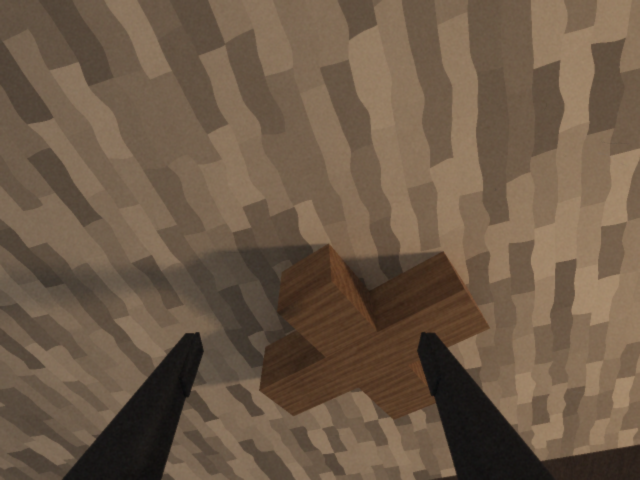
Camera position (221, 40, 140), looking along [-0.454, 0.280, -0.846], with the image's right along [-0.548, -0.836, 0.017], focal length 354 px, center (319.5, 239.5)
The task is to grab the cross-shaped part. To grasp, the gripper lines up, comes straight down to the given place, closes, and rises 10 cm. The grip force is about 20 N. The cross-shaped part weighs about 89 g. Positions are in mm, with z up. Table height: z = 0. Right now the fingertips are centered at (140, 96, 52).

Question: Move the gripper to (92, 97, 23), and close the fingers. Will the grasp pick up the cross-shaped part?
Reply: Yes

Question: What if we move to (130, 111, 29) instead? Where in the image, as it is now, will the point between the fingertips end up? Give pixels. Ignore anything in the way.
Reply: (295, 326)

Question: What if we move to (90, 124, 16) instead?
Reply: (320, 363)
